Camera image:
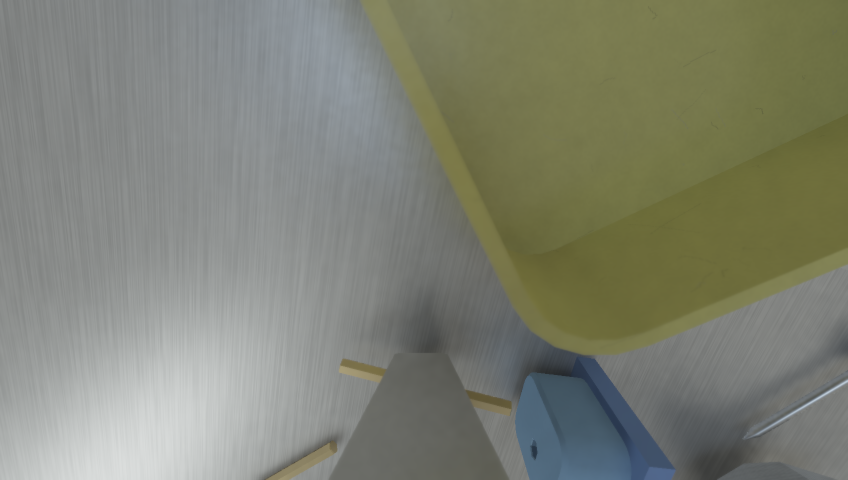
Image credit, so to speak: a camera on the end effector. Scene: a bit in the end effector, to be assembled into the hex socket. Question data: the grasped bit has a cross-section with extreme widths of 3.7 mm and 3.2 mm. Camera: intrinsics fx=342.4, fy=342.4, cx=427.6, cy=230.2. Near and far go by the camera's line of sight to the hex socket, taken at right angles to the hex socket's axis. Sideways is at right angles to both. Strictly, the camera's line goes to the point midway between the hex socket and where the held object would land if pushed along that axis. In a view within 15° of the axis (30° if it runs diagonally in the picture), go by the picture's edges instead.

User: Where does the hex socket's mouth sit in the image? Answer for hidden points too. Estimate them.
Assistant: [533, 449]
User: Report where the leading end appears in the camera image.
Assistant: [510, 408]
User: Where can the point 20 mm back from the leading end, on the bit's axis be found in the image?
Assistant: [429, 387]
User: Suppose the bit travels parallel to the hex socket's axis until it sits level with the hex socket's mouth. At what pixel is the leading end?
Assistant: [534, 411]
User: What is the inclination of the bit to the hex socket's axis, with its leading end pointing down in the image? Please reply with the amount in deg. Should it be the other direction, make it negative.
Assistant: 7
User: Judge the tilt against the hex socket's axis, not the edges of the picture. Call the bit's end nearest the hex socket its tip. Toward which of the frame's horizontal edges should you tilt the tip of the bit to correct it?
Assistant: Toward the top edge
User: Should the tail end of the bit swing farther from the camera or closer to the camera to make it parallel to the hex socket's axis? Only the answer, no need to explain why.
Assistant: Closer
